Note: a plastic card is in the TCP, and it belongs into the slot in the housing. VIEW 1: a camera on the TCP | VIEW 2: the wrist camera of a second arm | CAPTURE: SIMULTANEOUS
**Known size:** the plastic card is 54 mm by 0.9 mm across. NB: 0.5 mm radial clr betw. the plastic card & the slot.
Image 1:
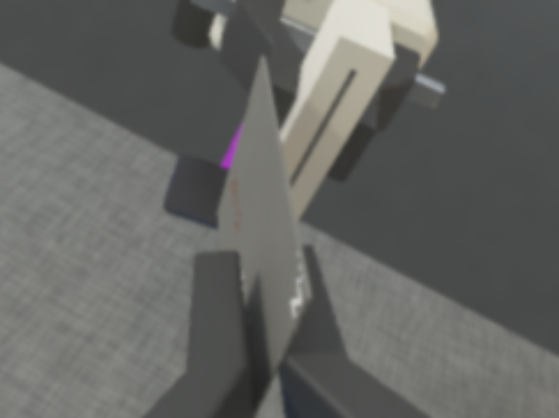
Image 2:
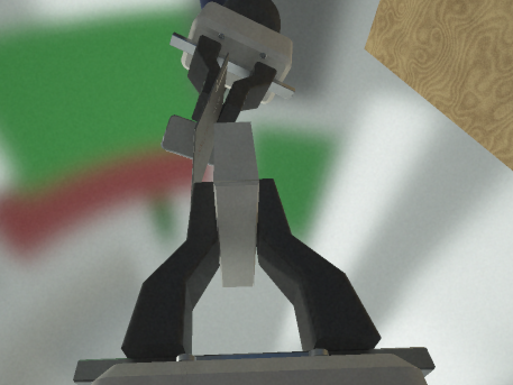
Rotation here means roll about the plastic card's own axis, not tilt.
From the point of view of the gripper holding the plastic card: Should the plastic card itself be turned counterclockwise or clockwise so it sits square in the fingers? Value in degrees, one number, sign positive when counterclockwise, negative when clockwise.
16.1

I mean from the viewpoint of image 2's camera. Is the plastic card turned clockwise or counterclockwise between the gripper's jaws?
Counterclockwise

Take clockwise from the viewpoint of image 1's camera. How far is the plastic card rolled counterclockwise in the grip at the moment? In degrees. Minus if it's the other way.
-16.1

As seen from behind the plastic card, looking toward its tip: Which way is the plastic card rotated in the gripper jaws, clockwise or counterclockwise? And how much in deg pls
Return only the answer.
Clockwise, 16.1°
